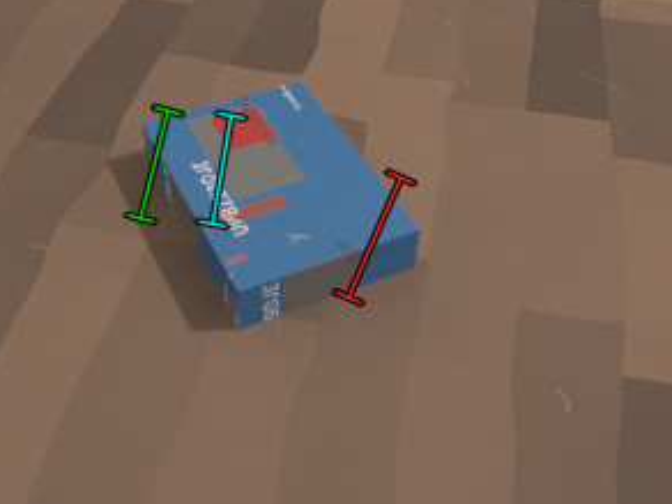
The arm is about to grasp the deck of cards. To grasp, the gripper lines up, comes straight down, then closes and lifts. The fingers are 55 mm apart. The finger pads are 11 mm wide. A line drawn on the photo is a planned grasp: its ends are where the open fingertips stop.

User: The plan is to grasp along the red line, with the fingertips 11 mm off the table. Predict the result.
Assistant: It slips out as the fingers close.
